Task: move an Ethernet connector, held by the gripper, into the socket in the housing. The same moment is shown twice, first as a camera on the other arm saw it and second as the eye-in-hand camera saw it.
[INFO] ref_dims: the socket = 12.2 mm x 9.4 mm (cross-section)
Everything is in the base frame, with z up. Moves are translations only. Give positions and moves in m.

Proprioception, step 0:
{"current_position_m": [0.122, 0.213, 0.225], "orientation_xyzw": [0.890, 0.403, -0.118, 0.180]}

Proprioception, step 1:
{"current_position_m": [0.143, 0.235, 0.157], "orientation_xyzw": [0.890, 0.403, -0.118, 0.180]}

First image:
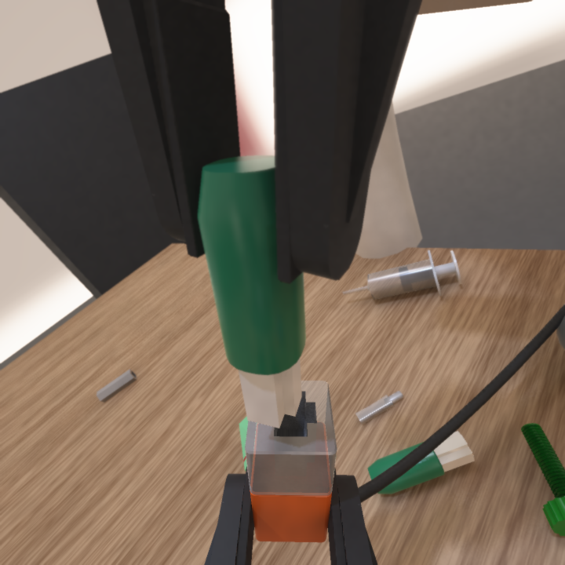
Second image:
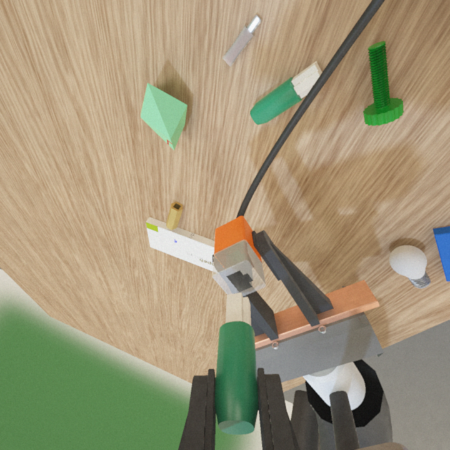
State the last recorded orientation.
[0.890, 0.403, -0.118, 0.180]
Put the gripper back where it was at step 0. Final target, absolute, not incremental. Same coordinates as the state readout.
[0.122, 0.213, 0.225]
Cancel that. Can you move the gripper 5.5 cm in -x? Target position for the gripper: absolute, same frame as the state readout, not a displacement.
[0.088, 0.235, 0.157]
